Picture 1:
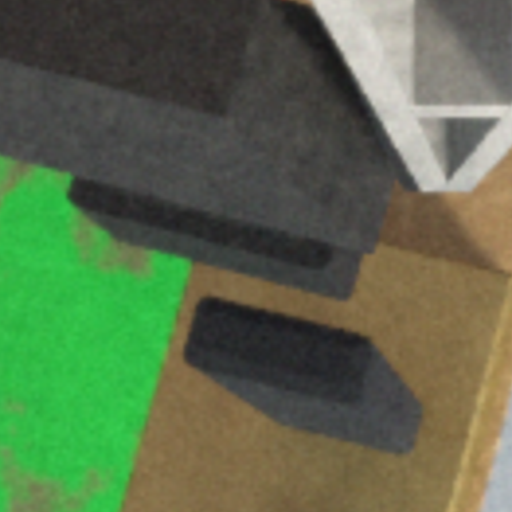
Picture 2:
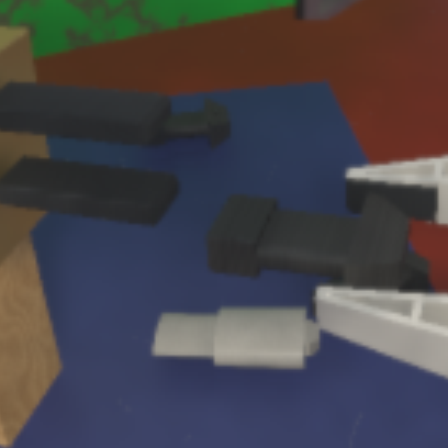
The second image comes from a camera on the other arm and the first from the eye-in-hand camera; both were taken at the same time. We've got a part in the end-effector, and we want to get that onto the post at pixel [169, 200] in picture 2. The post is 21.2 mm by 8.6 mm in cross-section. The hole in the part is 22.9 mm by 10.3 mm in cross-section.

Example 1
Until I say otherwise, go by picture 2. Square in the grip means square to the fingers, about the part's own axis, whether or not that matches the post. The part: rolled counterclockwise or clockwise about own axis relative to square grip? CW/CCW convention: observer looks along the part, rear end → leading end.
Clockwise
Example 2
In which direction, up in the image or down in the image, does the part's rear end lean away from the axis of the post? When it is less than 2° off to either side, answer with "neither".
neither
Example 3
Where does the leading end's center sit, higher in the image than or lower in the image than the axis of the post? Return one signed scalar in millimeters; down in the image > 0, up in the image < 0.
8
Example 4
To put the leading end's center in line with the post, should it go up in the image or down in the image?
Up
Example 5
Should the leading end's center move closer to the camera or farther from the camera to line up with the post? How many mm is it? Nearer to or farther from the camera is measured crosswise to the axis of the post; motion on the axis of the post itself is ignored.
Closer, 10 mm
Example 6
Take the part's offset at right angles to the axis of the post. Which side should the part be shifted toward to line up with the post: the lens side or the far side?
the lens side
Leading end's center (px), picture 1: (248, 209)
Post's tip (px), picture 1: (274, 347)
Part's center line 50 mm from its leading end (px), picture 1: (120, 55)
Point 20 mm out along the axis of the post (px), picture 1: (238, 315)
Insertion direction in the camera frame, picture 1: [0.00, 0.13, 0.99]
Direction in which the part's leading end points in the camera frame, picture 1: [0.00, 0.13, 0.99]
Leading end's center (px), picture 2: (220, 231)
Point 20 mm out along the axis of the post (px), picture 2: (229, 207)
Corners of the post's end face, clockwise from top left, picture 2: (178, 179), (180, 192), (160, 221), (158, 207)
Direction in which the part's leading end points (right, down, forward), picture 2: [-0.97, -0.09, 0.21]
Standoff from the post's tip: 15 mm
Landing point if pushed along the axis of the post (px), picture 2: (176, 225)
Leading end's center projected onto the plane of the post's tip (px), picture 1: (274, 240)
